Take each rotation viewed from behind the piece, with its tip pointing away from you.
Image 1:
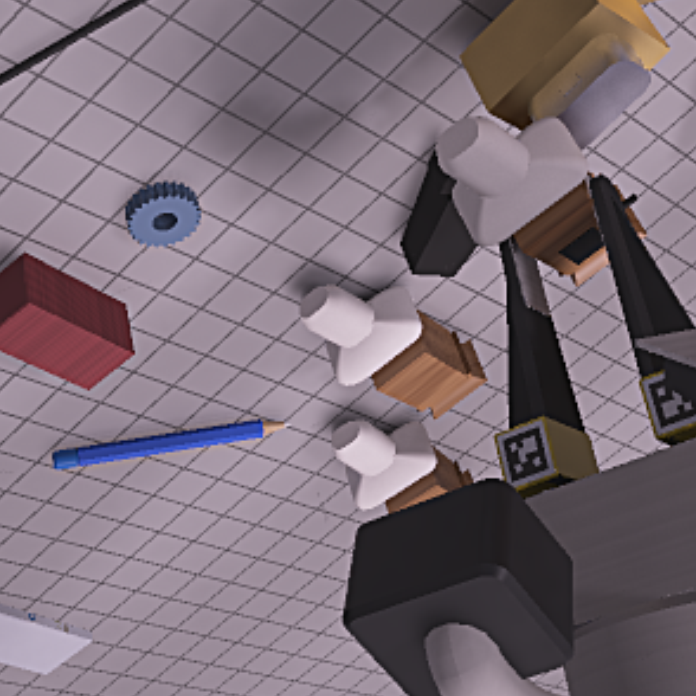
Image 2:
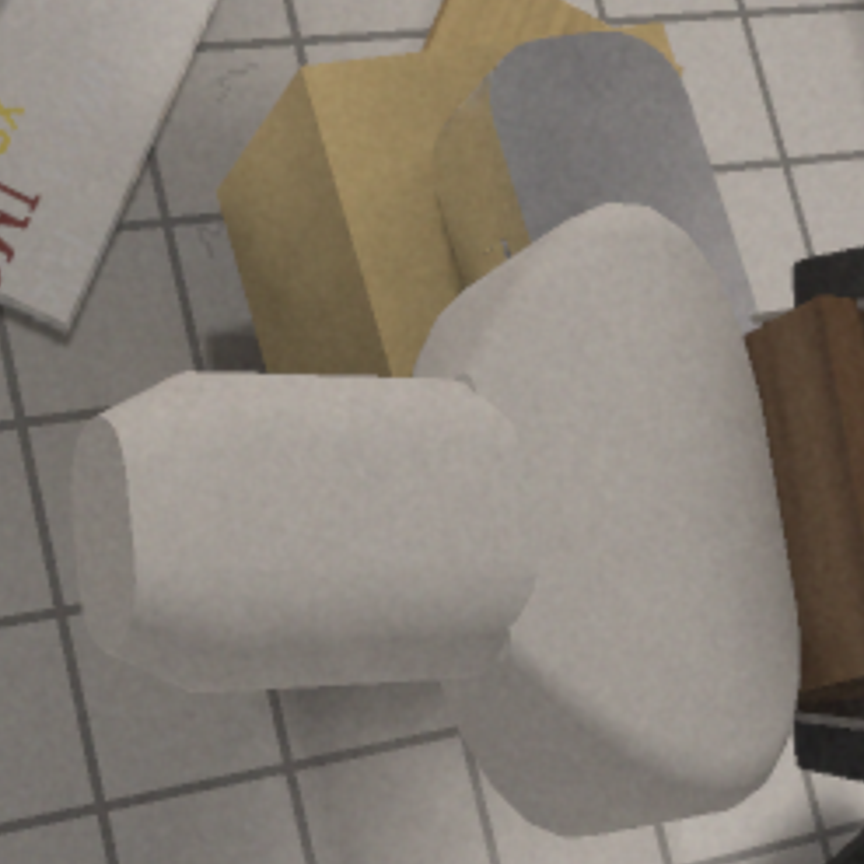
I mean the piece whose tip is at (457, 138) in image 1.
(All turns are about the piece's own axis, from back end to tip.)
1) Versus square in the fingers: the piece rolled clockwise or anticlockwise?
Clockwise
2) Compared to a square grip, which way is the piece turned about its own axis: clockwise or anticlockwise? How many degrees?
14.1 degrees clockwise
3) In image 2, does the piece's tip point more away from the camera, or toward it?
Toward
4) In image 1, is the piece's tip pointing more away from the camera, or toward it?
Toward
